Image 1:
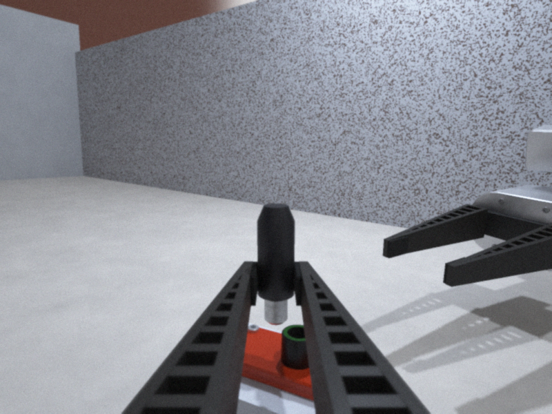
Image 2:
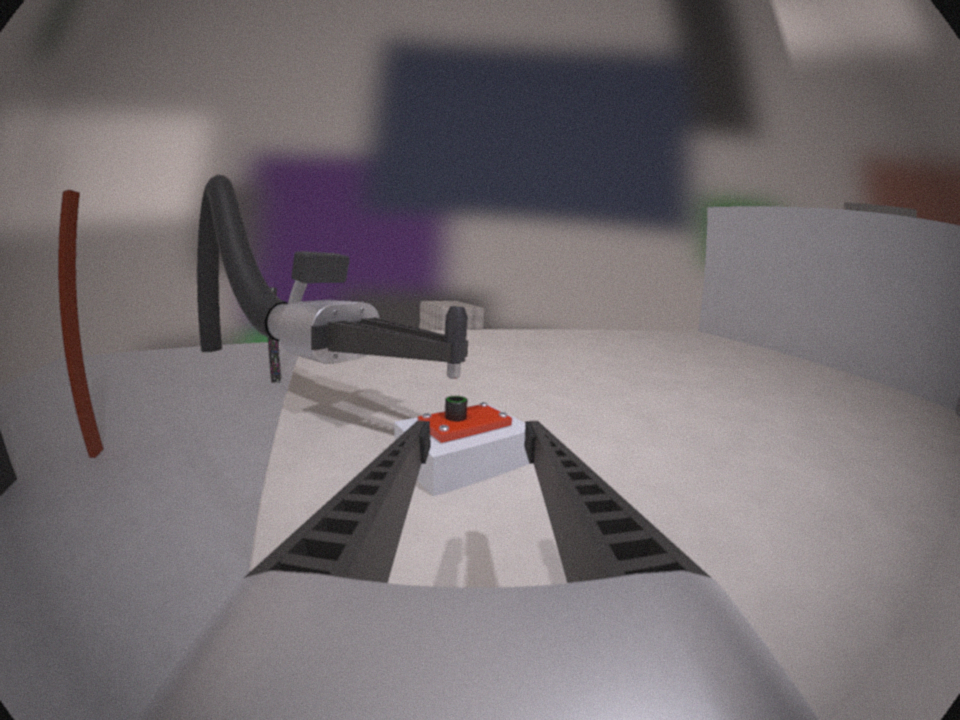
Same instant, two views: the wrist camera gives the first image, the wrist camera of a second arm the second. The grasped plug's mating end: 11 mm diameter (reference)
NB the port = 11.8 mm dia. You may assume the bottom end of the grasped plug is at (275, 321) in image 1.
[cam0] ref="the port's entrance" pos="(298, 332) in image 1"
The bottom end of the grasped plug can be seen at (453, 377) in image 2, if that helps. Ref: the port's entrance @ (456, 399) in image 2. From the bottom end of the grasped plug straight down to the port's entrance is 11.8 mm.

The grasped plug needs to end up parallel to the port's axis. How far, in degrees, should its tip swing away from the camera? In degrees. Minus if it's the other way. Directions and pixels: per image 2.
+1

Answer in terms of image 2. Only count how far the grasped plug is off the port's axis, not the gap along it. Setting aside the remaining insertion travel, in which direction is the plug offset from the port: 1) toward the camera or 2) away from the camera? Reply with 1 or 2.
2

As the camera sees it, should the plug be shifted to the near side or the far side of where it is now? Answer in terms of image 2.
the near side

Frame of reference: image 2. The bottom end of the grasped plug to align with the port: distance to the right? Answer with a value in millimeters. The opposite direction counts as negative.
+2.9

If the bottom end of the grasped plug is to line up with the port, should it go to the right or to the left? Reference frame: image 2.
Right

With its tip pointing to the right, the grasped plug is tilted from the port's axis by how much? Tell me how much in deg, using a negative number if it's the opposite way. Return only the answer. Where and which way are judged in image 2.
-1
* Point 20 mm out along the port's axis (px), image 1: (300, 295)
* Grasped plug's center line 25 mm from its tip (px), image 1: (275, 270)
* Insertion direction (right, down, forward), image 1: [-0.03, 0.98, 0.18]
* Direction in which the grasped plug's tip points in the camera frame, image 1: [0.00, 0.98, 0.18]
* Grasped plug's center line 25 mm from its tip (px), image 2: (455, 346)
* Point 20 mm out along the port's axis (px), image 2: (457, 373)
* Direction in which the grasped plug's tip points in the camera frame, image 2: [-0.07, 0.97, 0.23]
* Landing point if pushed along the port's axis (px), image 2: (452, 392)
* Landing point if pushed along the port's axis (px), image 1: (275, 343)
